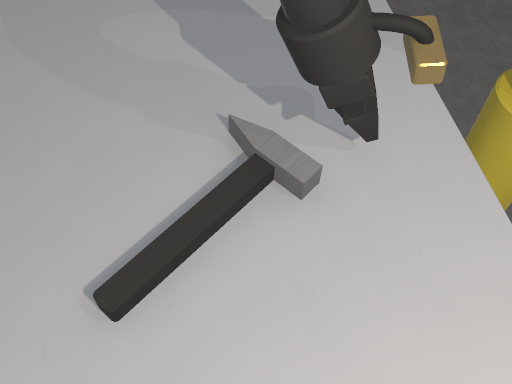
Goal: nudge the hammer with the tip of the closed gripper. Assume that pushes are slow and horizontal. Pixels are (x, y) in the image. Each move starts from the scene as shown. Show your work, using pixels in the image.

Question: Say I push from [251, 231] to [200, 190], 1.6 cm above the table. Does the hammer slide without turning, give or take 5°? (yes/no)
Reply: Center of mass: [268, 165]
Looking along the push, its line passes 6.9 cm left of the center of mass.
Pushing on the left turns it clockwise.
Answer: no

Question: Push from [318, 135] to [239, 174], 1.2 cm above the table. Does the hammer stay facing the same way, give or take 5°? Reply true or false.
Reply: Center of mass: [268, 165]
Looking along the push, its line passes 0.7 cm right of the center of mass.
Pushing on the right turns it counterclockwise.
Answer: false
